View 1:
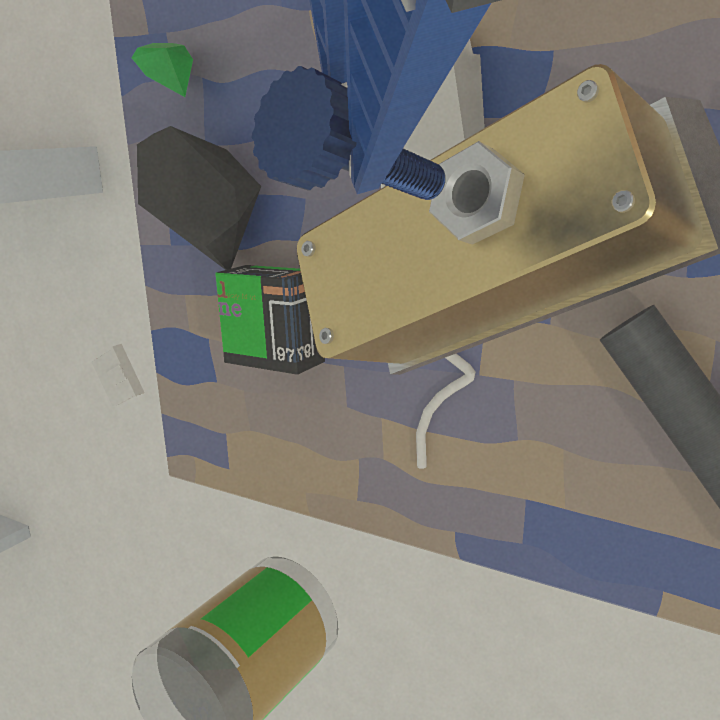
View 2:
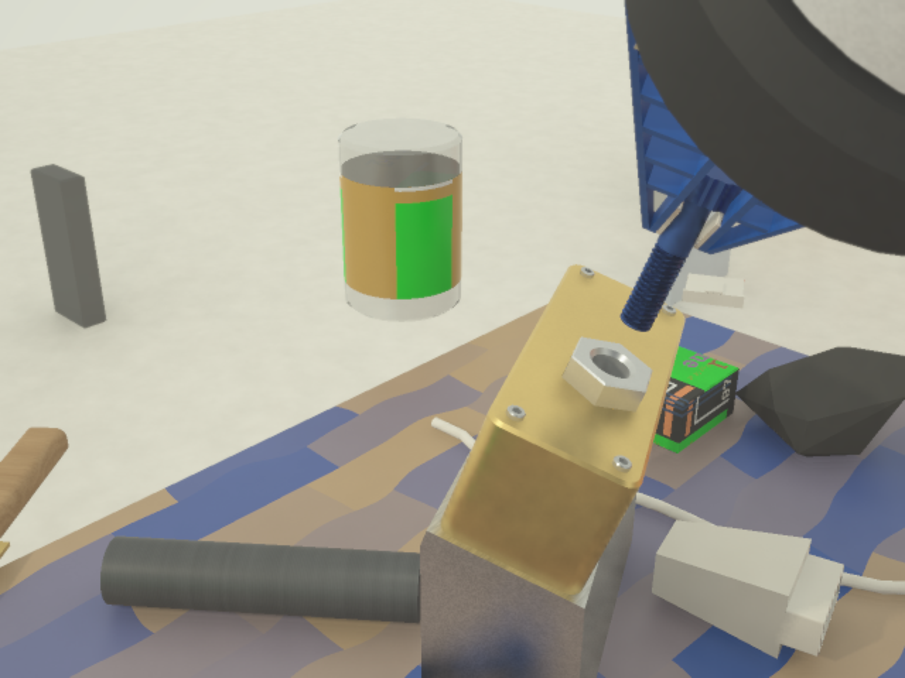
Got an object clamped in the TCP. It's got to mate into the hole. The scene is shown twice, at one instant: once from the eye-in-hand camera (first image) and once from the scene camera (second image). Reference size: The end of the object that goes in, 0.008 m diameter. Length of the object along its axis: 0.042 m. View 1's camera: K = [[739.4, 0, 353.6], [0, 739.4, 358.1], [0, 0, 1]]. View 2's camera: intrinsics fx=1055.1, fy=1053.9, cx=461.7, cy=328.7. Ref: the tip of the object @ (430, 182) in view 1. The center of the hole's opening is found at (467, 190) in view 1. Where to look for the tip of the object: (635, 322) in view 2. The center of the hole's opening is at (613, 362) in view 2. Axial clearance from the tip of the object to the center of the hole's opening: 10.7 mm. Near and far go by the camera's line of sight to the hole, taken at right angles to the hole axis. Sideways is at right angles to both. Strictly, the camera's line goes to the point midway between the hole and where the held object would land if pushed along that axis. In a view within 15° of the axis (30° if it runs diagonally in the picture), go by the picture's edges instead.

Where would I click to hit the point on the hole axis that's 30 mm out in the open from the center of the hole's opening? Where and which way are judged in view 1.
(383, 154)
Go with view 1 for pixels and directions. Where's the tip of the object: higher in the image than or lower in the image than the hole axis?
Lower
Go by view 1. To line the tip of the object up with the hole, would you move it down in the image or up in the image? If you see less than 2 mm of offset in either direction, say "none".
none
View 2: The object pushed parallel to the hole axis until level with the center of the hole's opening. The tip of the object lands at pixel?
(616, 359)
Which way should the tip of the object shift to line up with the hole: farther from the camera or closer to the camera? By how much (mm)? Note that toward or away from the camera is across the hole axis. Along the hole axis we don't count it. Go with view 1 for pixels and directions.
2 mm closer
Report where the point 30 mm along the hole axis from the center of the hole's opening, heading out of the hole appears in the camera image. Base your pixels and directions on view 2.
(666, 255)
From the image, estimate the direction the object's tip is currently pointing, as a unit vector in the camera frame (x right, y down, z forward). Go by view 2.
[-0.33, 0.80, 0.50]
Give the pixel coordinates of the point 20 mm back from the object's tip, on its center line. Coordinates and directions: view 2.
(671, 249)
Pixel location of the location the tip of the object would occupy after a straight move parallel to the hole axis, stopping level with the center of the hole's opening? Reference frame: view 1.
(458, 193)
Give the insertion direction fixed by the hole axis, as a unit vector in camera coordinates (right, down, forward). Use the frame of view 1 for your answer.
[0.64, 0.05, 0.77]
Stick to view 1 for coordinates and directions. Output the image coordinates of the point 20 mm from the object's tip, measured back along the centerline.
(371, 157)
